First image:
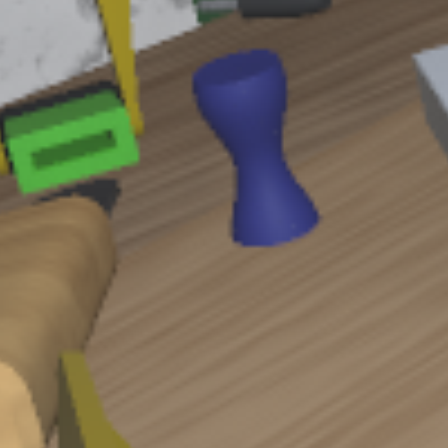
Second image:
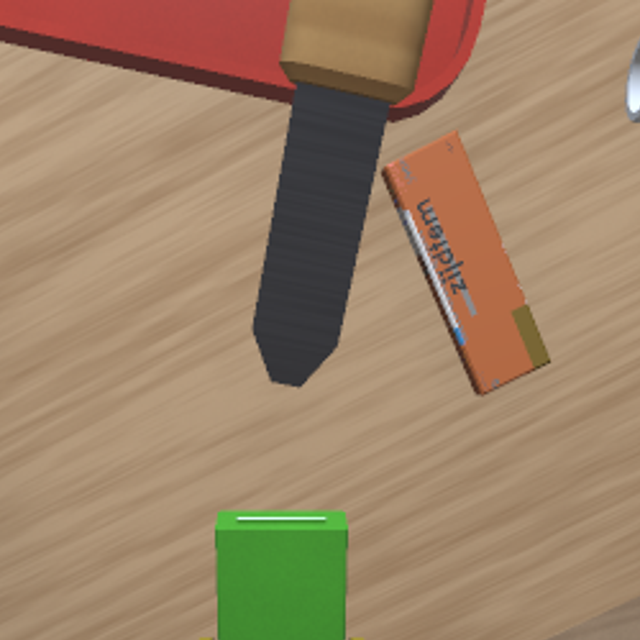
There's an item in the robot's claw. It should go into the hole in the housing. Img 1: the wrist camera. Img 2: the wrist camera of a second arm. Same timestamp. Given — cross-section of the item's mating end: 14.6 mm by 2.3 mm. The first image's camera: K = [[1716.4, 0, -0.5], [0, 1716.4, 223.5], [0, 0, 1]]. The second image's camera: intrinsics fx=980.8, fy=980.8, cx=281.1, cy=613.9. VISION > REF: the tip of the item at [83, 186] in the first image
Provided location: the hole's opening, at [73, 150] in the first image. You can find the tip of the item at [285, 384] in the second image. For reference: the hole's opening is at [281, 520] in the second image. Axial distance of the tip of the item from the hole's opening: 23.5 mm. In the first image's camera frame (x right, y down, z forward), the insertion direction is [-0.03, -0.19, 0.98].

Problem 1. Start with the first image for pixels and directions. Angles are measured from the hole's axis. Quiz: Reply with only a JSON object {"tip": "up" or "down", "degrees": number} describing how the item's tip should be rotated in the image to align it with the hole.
{"tip": "down", "degrees": 2.6}
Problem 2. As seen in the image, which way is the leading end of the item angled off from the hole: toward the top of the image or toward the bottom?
top
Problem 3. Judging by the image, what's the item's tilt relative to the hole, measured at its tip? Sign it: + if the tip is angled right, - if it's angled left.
10.9°
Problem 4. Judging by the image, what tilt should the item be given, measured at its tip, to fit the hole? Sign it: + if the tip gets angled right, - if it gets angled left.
-10.9°
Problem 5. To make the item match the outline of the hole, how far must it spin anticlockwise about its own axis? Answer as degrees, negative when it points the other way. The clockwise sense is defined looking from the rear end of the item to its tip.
-0.8
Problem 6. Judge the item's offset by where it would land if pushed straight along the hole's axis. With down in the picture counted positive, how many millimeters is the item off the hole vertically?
2.9 mm
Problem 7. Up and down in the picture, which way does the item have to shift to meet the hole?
Up
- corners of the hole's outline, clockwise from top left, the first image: [31, 153], [111, 131], [116, 147], [36, 170]
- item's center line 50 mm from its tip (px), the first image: [43, 256]
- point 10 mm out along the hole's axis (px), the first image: [77, 158]
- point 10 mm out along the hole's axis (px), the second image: [281, 465]
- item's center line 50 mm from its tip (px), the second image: [350, 56]
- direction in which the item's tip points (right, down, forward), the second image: [-0.19, 0.90, 0.40]
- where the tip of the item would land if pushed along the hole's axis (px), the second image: [285, 515]
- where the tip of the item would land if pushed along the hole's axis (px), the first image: [74, 165]
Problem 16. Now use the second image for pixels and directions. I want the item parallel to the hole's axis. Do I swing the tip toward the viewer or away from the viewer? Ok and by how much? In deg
toward, 0.5°
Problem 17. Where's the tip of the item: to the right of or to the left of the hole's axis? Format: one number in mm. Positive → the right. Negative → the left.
0.7
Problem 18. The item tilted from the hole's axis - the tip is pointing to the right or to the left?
left
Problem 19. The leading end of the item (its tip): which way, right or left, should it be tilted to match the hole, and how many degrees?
Right, 11.2°
